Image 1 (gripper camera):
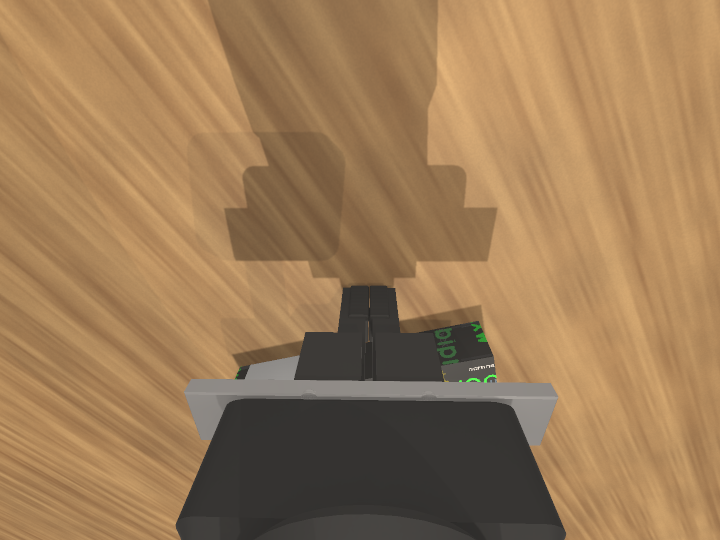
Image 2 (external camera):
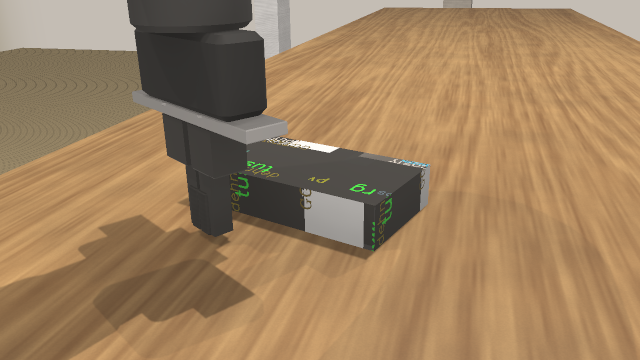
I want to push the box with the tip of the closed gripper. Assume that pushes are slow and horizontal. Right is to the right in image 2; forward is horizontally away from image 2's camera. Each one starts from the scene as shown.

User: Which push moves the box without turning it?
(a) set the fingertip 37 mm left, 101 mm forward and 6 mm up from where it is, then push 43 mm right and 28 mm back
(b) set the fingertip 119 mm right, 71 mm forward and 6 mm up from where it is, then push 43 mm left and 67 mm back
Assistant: (a)

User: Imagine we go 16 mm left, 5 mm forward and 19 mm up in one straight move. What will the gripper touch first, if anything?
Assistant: Nothing

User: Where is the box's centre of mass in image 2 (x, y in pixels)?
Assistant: (306, 182)
